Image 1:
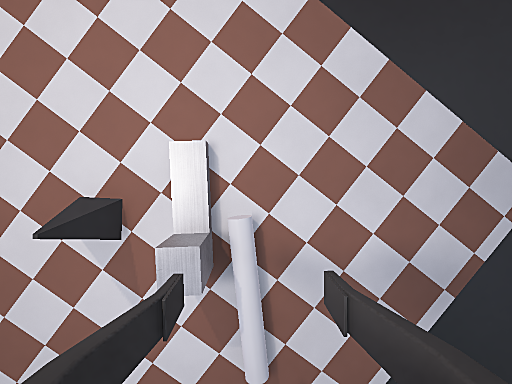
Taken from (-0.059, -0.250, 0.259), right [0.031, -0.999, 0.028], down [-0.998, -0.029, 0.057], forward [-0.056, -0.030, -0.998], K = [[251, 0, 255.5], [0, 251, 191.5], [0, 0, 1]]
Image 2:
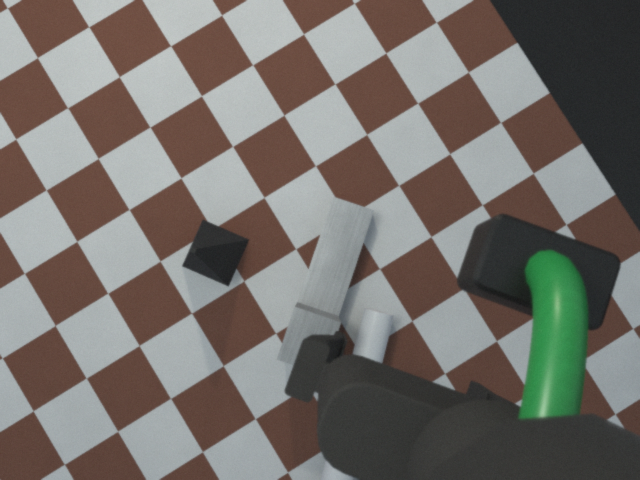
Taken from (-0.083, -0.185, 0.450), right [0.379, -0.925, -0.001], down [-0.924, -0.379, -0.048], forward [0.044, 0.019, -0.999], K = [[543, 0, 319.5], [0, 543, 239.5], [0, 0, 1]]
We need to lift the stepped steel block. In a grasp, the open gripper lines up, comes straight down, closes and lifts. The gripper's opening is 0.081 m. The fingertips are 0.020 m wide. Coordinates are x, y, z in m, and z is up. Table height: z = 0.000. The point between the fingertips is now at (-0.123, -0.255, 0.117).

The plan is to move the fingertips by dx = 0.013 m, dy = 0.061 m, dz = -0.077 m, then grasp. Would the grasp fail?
No.

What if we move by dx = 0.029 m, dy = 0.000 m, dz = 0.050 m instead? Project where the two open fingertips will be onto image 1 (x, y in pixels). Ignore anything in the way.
(150, 274) and (366, 270)

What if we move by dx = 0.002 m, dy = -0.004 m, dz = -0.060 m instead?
(208, 255) and (307, 253)

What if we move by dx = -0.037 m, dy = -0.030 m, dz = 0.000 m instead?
(233, 351) and (370, 348)

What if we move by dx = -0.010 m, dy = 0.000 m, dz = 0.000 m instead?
(183, 307) and (322, 304)
